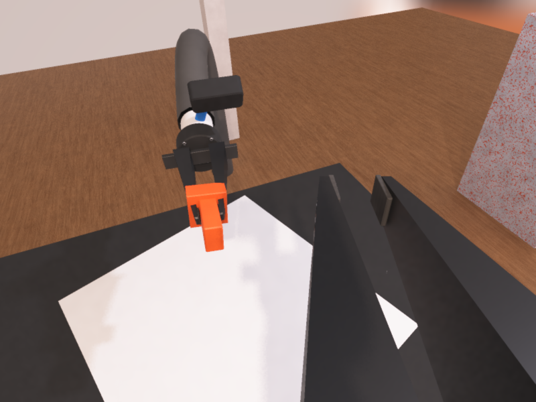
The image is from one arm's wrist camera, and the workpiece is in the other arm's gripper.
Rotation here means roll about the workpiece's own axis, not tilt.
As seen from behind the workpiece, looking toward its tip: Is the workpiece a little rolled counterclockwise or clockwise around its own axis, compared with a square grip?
Counterclockwise
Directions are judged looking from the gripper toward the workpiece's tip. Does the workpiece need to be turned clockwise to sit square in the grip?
Yes
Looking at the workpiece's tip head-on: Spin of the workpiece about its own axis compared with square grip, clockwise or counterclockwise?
Clockwise
